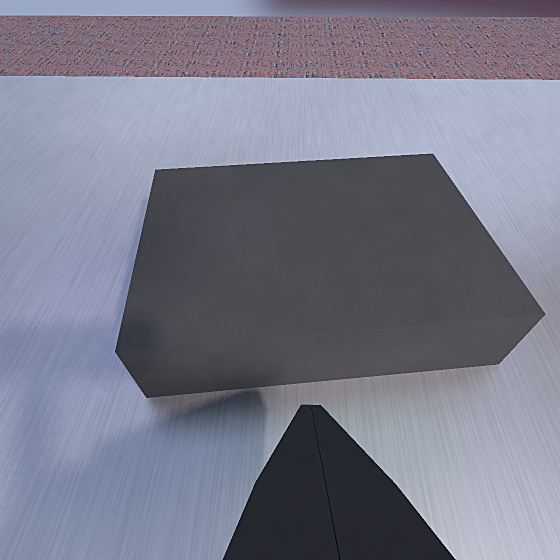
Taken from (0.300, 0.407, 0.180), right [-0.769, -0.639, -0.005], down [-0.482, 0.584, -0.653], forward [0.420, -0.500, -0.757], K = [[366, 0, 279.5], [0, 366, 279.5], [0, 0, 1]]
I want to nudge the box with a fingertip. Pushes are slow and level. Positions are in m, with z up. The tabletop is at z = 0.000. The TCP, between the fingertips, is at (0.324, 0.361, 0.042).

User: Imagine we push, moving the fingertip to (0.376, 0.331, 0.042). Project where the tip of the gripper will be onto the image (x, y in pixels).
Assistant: (260, 296)

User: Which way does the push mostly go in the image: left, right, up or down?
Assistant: up

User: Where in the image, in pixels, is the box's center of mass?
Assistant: (310, 257)

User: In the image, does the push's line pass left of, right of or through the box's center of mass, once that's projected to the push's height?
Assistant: Left of it

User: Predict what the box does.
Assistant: It slides, and turns clockwise by about 10° (seen from above).

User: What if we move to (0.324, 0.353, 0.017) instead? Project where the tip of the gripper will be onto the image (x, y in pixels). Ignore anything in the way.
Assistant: (317, 423)

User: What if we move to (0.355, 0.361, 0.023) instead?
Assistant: (252, 386)

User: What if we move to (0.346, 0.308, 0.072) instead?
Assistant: (349, 255)

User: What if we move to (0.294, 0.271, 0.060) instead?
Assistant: (495, 283)

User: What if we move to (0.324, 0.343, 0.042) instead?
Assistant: (337, 380)

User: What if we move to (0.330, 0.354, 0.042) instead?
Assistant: (307, 392)

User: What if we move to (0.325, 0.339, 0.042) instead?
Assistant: (340, 373)
